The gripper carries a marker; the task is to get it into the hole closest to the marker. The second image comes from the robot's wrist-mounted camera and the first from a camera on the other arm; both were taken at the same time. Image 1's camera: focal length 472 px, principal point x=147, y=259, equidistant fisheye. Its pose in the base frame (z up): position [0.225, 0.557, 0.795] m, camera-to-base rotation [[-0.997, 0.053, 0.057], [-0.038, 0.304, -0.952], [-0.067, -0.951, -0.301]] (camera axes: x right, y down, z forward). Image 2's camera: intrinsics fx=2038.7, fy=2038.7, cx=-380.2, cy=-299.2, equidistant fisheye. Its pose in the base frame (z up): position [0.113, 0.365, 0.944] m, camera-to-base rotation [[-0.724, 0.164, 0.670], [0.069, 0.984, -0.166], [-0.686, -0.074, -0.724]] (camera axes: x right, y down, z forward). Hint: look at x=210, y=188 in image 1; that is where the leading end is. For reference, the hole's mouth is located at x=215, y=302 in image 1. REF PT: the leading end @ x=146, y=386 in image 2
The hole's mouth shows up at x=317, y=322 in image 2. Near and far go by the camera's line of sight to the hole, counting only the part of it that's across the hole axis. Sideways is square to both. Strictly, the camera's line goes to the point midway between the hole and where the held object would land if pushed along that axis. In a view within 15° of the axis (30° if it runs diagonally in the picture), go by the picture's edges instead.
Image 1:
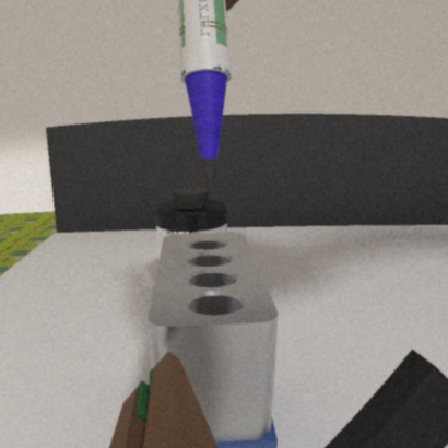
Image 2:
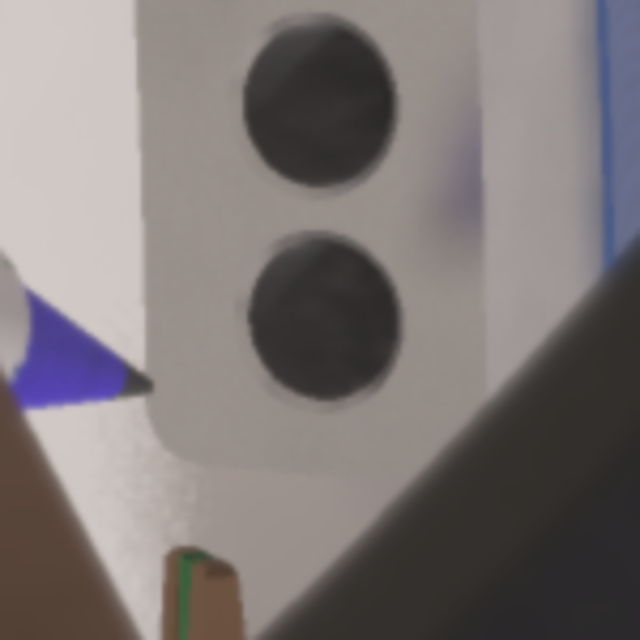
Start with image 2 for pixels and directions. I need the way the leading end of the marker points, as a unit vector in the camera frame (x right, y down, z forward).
[0.64, 0.38, 0.66]
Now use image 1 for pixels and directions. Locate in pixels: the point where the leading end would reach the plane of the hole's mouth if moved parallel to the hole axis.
x=213, y=301
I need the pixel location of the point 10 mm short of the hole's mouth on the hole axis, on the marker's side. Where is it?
x=214, y=275
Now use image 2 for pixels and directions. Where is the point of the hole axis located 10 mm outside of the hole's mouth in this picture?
x=280, y=339
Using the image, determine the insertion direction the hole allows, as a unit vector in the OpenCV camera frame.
[0.69, 0.07, 0.72]
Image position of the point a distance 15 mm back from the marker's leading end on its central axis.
x=74, y=368
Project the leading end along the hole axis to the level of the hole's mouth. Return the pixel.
x=313, y=314
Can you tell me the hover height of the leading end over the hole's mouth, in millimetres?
40
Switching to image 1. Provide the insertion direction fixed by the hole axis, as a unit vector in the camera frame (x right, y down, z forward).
[0.07, 0.95, 0.30]
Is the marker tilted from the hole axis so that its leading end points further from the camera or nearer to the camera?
Nearer
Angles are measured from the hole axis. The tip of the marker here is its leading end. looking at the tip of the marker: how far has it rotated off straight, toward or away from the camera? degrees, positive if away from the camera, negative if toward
-18°
